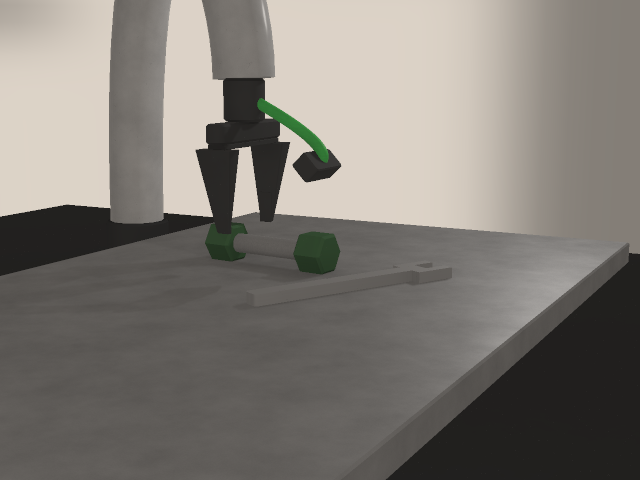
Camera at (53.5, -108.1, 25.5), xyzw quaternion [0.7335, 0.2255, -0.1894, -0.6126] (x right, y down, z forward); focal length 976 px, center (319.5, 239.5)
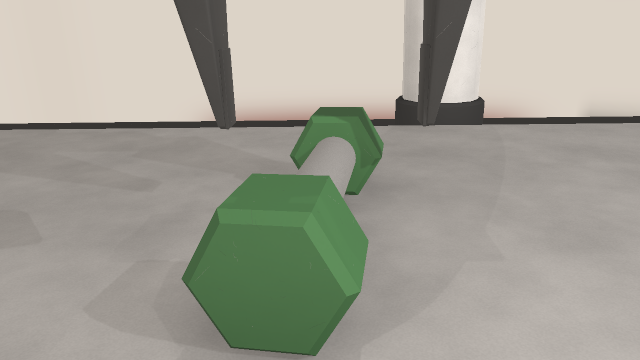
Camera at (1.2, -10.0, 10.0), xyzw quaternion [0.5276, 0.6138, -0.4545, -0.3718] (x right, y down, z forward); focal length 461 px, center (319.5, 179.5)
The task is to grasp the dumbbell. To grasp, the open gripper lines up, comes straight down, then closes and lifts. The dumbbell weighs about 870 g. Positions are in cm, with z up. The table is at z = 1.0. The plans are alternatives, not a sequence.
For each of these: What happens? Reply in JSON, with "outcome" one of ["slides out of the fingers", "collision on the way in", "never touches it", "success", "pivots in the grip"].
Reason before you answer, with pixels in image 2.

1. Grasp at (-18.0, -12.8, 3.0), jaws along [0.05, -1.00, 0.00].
Open fingertips: (229, 192) and (443, 196)
Their height above the table: 2.0 cm
Way in: clear.
The fingers overlap it by 1.4 cm from their tips.
Width at the pads: 2.3 cm
Once gripped, the pads press on it head-on.
Weight: about 870 g
Center of mass: (318, 187), 0.2 cm horizontally from the middle of where it's gripped
The pads can hold that.
Answer: {"outcome": "success"}

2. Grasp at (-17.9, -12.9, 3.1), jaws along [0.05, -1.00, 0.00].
Open fingertips: (228, 190) and (443, 194)
Their height above the table: 2.1 cm
Way in: clear.
The fingers overlap it by 1.3 cm from their tips.
Width at the pads: 2.3 cm
Once gripped, the pads press on it head-on.
Weight: about 870 g
Center of mass: (318, 187), 0.3 cm horizontally from the middle of where it's gripped
The pads can hold that.
Answer: {"outcome": "success"}

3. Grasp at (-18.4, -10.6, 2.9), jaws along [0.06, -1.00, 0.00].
Open fingertips: (280, 194) and (496, 197)
Their height above the table: 1.9 cm
Way in: clear.
The fingers overlap it by 1.6 cm from their tips.
Width at the pads: 2.3 cm
Once gripped, the pads press on it head-on.
Weight: about 870 g
Center of mass: (318, 187), 0.1 cm horizontally from the middle of where it's gripped
The pads can hold that.
Answer: {"outcome": "success"}

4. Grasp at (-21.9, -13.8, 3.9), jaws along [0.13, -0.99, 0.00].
Open fingertips: (235, 154) and (418, 151)
Their height above the table: 2.9 cm
Way in: clear.
The fingers overlap it by 0.6 cm from their tips.
They meet a corner or a slope.
That's too steep for friction to hold.
Answer: {"outcome": "slides out of the fingers"}

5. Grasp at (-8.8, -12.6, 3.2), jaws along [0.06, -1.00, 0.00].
Open fingertips: (117, 298) and (484, 313)
Their height above the table: 2.2 cm
Way in: clear.
The fingers overlap it by 2.1 cm from their tips.
They meet a corner or a slope.
That's too steep for friction to hold.
Answer: {"outcome": "slides out of the fingers"}

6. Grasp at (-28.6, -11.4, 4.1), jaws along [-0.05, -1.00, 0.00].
Open fingertips: (306, 121) and (454, 124)
Their height above the table: 3.1 cm
Way in: clear.
Between the pads: nothing. They close 0.8 cm to the side of it.
Answer: {"outcome": "never touches it"}
